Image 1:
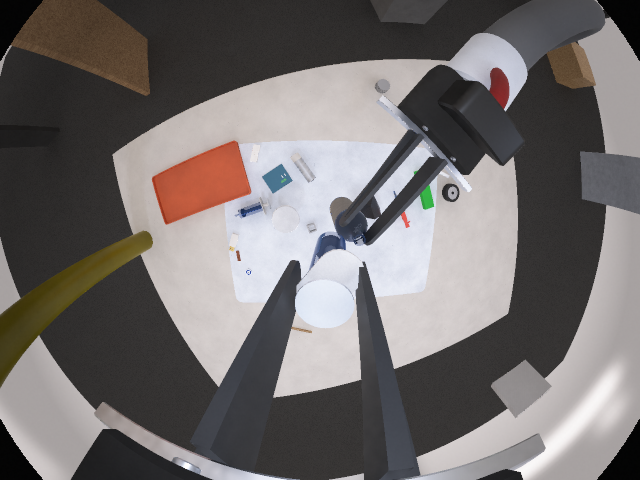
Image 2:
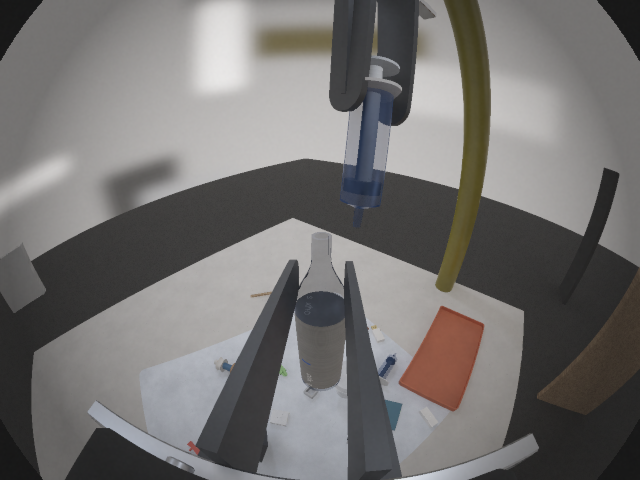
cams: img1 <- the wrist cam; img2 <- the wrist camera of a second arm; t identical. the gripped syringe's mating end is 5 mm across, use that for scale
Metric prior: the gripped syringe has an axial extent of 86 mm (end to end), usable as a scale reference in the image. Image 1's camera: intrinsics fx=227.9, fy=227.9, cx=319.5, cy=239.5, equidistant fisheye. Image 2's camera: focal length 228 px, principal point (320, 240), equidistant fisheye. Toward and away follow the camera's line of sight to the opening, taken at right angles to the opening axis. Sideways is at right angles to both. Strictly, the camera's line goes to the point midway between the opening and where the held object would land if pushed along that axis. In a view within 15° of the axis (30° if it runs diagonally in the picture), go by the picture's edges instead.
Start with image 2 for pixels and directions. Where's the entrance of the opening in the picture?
(321, 235)

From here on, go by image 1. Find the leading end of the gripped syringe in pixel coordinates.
(331, 239)

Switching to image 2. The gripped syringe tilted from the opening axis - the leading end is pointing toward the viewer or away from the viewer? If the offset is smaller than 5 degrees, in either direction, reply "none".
none

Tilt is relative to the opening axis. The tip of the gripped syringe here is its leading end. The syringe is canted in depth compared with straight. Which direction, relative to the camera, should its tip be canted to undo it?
Away from the camera

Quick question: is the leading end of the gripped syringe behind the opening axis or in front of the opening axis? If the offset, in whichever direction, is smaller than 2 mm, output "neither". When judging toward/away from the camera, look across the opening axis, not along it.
behind

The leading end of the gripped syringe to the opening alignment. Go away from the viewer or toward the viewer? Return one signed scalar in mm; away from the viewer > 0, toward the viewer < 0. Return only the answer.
-13.2

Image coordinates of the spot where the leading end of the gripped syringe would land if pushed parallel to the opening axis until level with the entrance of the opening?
(356, 227)

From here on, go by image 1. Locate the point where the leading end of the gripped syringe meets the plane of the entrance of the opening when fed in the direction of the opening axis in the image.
(331, 239)

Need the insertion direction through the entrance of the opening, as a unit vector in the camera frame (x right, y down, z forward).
[-0.03, -0.33, 0.94]

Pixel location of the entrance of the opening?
(359, 240)

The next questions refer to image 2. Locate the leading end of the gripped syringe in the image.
(356, 226)

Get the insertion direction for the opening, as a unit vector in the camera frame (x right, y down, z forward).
[0.00, 0.91, 0.42]

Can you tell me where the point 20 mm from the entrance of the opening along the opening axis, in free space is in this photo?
(321, 195)

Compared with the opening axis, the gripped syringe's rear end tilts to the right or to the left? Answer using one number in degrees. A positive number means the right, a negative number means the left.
5.0

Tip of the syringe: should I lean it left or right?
Right.

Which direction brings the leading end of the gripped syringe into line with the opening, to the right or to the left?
left

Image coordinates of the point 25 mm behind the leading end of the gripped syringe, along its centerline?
(363, 179)

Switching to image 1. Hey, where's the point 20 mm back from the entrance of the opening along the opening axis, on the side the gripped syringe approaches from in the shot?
(365, 249)

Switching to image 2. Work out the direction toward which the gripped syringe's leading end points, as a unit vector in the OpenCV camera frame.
[-0.09, 0.93, 0.36]

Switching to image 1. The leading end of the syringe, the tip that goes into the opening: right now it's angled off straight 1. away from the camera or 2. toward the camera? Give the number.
1
